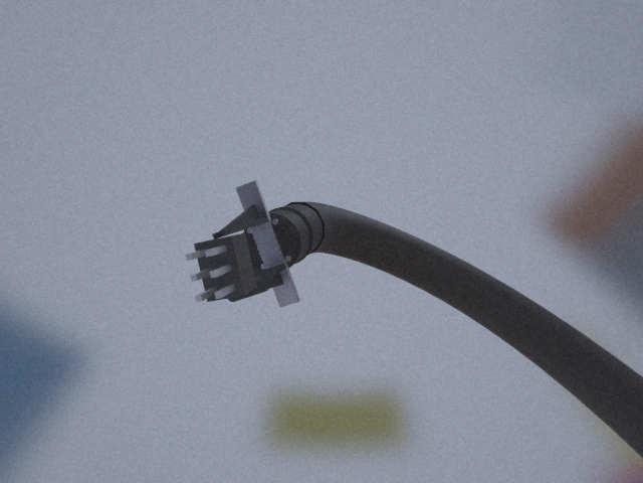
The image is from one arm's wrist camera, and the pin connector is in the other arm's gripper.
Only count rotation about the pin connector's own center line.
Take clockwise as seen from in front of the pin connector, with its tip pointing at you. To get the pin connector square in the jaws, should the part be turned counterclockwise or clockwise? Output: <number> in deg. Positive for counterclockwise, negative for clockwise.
7.4
